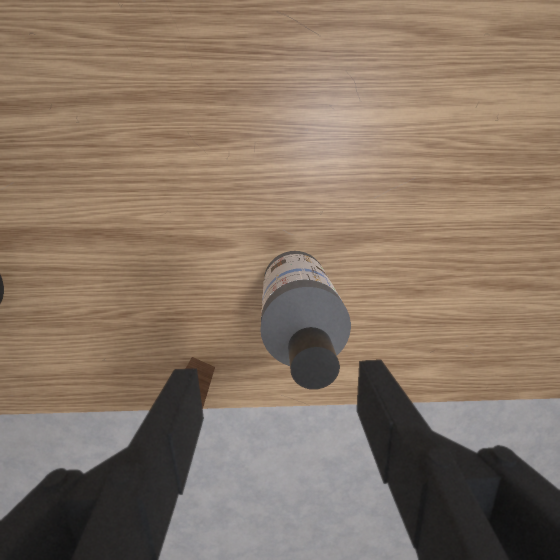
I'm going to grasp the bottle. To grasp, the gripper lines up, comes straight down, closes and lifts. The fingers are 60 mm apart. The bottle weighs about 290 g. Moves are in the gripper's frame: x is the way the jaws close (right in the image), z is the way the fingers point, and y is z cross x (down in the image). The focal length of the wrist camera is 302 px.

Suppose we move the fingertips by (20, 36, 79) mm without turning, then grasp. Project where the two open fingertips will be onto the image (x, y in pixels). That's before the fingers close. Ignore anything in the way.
(262, 357) and (351, 353)

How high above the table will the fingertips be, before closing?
127 mm

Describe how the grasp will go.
It's held firmly, and lifts cleanly.

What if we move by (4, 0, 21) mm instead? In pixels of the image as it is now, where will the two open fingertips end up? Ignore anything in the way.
(219, 362) and (353, 356)

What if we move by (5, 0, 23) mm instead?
(223, 359) and (355, 353)
